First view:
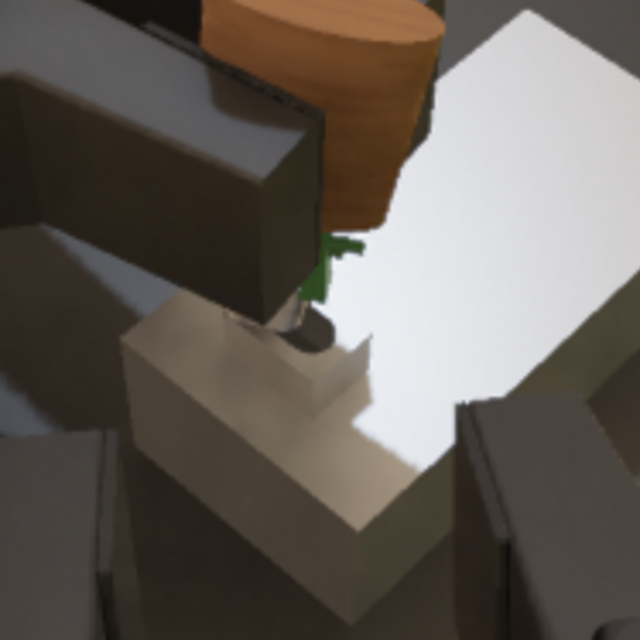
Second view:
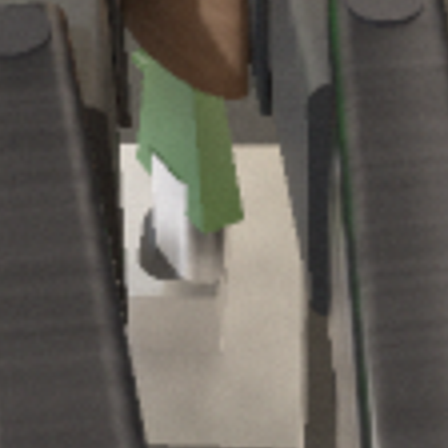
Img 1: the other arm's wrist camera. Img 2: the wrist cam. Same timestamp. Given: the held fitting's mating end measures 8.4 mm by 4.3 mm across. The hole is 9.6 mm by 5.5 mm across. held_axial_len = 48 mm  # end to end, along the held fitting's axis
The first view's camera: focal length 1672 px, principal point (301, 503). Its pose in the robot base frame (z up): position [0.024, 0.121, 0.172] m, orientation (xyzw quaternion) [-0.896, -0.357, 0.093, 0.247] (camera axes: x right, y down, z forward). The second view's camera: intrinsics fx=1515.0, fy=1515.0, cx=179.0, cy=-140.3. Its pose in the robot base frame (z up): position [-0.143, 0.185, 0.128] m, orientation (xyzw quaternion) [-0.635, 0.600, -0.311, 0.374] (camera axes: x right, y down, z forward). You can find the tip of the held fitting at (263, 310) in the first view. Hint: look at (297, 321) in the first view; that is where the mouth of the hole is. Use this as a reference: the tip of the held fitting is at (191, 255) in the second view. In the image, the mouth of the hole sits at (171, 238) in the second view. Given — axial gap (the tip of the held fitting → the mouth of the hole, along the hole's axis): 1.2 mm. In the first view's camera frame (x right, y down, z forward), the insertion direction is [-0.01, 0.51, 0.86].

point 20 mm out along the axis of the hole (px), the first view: (299, 196)
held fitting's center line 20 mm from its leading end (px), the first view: (285, 202)
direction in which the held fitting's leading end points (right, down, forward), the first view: [-0.12, 0.41, 0.91]
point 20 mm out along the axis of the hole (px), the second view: (157, 62)
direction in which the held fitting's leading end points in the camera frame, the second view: [0.04, 0.92, 0.39]
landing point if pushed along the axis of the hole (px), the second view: (192, 265)
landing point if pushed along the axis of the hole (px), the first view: (263, 317)
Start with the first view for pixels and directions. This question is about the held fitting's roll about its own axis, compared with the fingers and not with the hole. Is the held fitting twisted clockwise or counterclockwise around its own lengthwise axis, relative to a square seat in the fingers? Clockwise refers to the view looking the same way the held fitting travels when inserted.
counterclockwise
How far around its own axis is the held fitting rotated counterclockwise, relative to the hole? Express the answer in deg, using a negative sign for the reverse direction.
33
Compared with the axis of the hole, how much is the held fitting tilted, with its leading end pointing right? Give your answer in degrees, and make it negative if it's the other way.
-7
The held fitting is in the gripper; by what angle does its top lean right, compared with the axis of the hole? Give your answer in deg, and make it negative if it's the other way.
7
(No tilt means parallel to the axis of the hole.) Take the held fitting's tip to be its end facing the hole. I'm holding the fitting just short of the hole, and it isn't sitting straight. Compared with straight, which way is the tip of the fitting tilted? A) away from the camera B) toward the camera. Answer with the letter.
A
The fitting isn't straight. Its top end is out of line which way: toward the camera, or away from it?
toward
